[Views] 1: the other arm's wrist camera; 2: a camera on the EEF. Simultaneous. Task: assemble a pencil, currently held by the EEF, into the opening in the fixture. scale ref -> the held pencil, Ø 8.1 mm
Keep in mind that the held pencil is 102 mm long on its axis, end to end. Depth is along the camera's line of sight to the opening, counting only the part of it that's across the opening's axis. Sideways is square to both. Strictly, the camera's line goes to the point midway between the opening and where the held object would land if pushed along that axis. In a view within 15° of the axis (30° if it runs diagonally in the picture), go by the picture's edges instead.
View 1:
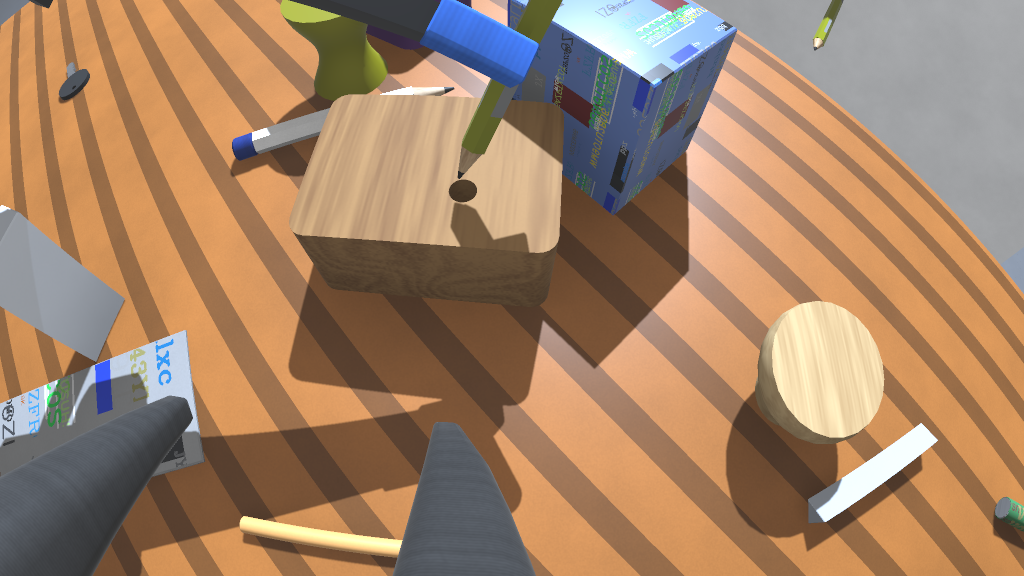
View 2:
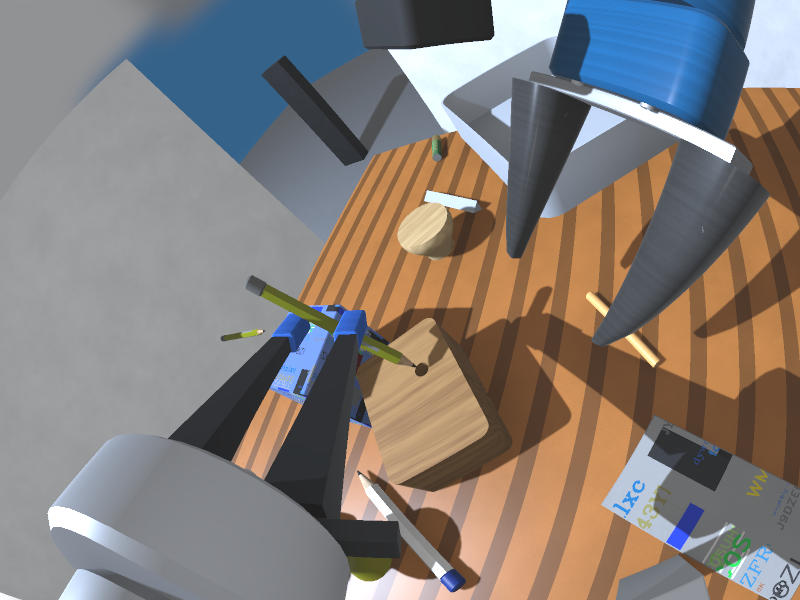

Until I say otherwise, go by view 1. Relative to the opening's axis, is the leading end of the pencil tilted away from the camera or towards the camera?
towards
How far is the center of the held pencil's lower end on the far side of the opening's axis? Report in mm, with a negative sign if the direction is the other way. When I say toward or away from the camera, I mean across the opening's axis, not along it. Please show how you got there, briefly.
View 1: leading end at (458, 178), opening at (462, 190)
View 2: leading end at (416, 367), opening at (421, 369)
Let g be the gap along the axis, d the offset away from view 1's camera, and s the offset to the right in view 1
s ≈ -0.8 mm
In view 1 it looks 4.0 mm out along the axis: 0.59 g + 0.81 d = 4.0
In view 2 it looks 0.7 mm across the axis (down is positive): 0.98 d - 0.19 s = 0.7
Solving: g = 6.0 mm, d = 0.6 mm
Answer: 0.6
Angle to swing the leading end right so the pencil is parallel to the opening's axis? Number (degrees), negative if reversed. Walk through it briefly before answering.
Leading end at (458, 178)
50 mm back along its center line: (530, 29)
If it were straight, that would be at (445, 46)
The difference has a component of 91.3 px right
At about 4.16 px/mm, that's 91.3 / 4.16 = 21.9 mm
Its back end leans asin(21.9 / 50) = 26° that way, so its leading end points left
Answer: 26
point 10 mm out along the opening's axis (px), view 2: (412, 362)
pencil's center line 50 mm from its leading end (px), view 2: (335, 327)
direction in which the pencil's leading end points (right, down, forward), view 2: [0.85, 0.46, 0.25]
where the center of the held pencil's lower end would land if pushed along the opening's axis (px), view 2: (421, 370)
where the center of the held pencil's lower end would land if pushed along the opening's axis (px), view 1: (460, 189)
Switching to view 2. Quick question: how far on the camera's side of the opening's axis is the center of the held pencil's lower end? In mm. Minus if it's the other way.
0.7
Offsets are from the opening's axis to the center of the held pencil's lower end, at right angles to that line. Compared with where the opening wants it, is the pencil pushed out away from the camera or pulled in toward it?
Pulled in
